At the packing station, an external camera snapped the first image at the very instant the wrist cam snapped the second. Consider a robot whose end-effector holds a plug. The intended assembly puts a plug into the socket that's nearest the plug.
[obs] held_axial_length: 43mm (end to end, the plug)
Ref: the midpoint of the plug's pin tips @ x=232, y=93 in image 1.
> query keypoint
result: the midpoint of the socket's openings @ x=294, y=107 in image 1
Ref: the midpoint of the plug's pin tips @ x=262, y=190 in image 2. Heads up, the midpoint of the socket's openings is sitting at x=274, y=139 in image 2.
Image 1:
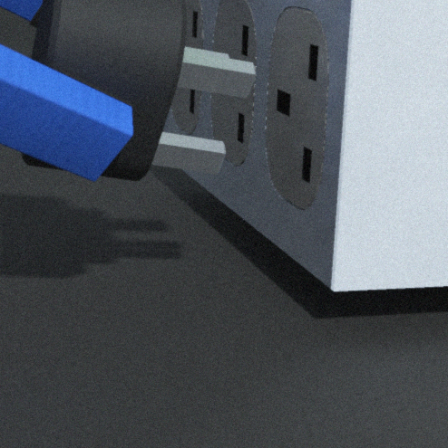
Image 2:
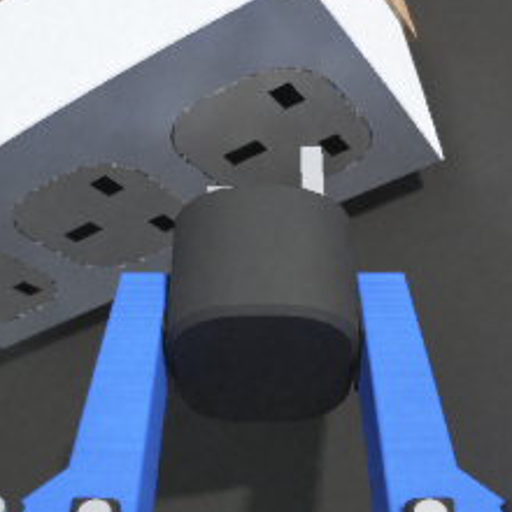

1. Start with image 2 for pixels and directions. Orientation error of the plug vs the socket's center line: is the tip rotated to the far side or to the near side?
far side

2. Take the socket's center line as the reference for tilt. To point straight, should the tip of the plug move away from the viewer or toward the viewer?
toward

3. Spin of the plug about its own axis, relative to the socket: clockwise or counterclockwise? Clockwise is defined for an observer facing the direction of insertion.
clockwise

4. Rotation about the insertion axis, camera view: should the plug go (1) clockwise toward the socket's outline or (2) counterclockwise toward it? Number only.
2

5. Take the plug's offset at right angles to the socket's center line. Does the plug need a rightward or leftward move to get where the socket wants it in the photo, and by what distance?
Rightward, 4.3 mm

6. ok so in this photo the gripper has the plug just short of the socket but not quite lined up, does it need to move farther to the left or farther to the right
farther to the right

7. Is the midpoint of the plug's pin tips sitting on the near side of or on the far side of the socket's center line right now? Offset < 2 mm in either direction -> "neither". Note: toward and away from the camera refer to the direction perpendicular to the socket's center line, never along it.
neither

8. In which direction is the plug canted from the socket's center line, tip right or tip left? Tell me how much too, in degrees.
right, 7 degrees

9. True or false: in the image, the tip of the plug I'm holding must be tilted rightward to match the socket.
False
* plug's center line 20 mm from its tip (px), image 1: x=144, y=78
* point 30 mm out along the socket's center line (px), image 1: x=163, y=108
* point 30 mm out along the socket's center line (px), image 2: x=295, y=257
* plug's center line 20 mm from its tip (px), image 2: x=262, y=269
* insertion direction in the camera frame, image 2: [-0.14, -0.89, 0.44]
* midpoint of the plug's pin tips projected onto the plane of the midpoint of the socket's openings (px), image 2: x=254, y=139
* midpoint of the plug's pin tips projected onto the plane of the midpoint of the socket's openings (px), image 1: x=290, y=92

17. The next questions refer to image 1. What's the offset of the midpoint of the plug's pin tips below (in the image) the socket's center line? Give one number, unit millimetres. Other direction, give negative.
-3.3

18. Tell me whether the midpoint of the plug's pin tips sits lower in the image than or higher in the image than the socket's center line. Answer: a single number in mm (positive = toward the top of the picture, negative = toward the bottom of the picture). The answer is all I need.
3.3
